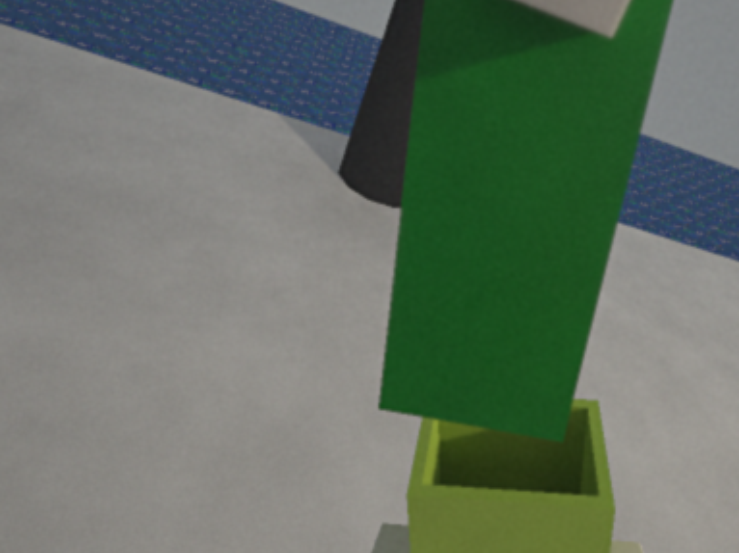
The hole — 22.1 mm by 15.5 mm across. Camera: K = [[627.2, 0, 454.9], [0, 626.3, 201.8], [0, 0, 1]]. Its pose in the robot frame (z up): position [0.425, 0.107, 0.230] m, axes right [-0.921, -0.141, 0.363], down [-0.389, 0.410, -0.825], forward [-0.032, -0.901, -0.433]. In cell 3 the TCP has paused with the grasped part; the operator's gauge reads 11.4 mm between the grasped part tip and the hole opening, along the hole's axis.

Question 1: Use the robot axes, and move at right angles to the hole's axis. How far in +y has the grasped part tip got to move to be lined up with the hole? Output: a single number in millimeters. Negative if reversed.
-2.2
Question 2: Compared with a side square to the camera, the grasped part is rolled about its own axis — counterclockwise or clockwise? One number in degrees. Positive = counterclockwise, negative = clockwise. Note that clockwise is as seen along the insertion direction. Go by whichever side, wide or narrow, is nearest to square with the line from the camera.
3
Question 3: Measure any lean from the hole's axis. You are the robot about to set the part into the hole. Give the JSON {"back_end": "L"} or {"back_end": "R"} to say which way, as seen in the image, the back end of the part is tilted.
{"back_end": "R"}
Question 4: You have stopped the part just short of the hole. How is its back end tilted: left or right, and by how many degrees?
Right, 9°
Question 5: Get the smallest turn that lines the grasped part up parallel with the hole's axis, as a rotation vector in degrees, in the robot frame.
[-4, 8, 2]
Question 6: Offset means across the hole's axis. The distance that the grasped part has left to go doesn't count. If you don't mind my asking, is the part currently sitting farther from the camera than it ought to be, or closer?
closer
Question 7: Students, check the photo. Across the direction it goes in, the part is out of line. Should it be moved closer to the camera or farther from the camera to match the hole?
Farther
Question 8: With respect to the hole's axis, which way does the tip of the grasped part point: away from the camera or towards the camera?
Towards
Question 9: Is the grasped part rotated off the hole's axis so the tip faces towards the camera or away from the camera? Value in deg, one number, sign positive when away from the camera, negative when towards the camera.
-4
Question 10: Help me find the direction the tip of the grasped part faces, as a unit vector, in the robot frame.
[-0.25, 0.08, -0.97]
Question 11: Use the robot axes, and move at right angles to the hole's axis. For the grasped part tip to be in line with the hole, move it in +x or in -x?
-x
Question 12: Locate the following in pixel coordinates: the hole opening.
(510, 443)
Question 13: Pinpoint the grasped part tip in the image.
(474, 385)
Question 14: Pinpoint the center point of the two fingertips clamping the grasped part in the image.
(536, 0)
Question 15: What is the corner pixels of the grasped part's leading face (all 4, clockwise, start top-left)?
(400, 338), (555, 365), (562, 442), (377, 409)
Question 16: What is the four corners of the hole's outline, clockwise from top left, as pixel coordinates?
(437, 399), (587, 407), (599, 496), (421, 484)
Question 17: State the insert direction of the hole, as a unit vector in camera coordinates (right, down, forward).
[0.02, 0.91, 0.41]
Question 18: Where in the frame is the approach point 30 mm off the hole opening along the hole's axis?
(515, 249)
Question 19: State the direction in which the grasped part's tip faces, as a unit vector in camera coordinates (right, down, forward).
[-0.14, 0.92, 0.36]
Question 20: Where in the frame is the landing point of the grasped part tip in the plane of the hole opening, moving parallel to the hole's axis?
(474, 452)
